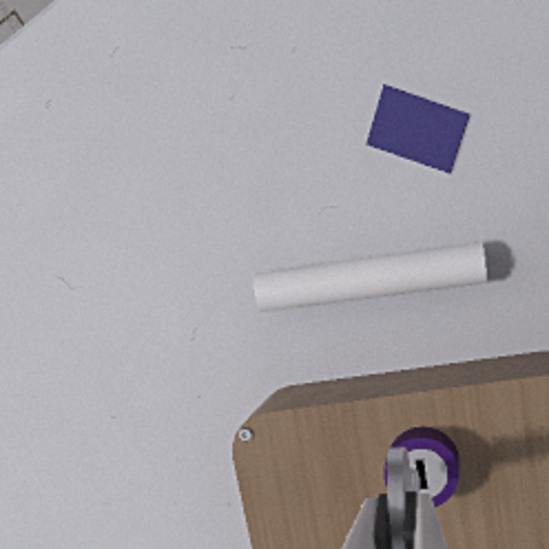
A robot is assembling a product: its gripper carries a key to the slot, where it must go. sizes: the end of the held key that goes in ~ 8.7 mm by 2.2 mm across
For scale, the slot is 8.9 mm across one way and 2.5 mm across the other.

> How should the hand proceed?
Swing the key's tail end 8.1 degrees away from the camera, pivoting on its tip. Twist it 2.7 degrees counterclockwise, as seen from its tail end. Shift the key 1.7 mm right and 2.3 mm away from the camera. Then guide it straight in.

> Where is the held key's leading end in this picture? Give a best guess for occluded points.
(414, 476)

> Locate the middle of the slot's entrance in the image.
(421, 474)

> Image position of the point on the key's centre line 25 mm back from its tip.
(408, 492)

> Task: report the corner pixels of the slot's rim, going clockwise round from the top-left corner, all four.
(414, 459), (423, 458), (428, 488), (419, 489)

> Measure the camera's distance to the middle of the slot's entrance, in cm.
25.3 cm

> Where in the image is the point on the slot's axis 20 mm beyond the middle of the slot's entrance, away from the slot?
(418, 496)

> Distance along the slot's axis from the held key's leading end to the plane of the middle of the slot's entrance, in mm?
10.2 mm

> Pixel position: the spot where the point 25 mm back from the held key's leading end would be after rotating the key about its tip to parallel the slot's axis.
(409, 507)

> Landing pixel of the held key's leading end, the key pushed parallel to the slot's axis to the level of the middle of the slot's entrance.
(416, 465)
